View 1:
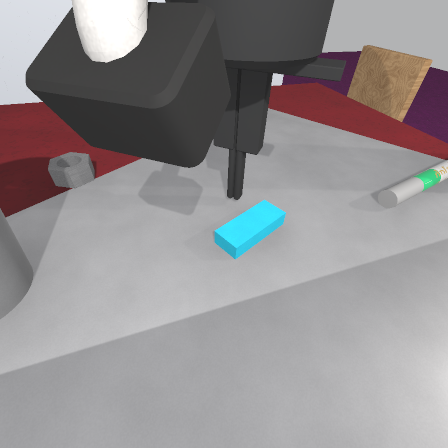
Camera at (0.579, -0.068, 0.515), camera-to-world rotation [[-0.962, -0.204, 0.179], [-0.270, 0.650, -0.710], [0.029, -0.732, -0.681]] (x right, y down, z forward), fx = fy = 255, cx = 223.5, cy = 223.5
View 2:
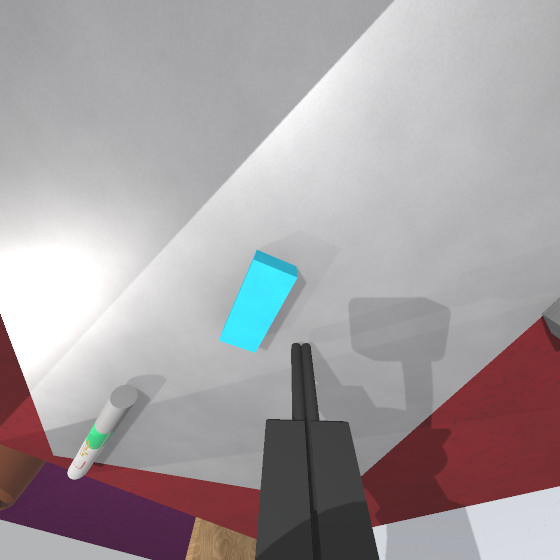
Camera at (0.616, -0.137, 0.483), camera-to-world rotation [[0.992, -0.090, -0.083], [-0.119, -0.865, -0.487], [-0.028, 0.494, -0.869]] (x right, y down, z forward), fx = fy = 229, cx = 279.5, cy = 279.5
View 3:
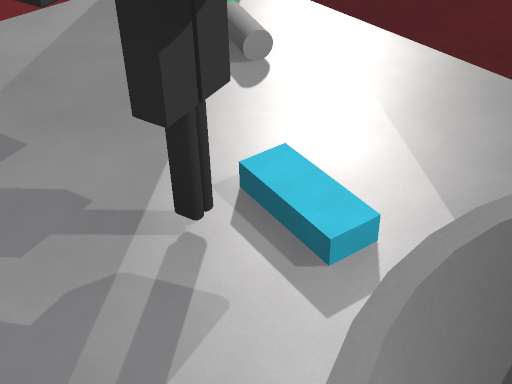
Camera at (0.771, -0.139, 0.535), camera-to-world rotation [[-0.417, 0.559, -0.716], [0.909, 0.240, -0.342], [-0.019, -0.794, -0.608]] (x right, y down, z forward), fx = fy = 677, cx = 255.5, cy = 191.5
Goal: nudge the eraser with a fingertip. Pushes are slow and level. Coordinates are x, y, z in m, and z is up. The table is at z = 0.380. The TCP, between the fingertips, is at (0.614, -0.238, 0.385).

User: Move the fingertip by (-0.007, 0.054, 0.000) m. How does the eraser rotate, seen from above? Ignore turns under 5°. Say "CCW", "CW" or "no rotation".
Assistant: CCW

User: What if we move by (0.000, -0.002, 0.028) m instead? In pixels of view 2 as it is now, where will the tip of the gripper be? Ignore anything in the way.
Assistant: (303, 394)

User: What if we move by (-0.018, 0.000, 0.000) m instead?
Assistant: (270, 350)
